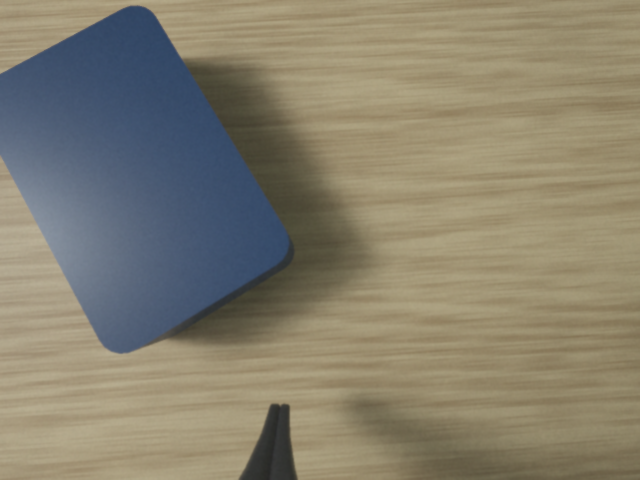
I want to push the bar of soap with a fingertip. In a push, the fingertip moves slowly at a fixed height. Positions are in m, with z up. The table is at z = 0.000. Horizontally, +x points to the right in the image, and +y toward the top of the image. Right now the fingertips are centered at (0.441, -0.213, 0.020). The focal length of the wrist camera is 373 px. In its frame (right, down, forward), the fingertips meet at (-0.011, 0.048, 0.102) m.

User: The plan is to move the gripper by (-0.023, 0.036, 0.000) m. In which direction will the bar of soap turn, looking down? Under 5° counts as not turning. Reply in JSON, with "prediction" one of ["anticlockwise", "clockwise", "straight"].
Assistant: {"prediction": "straight"}
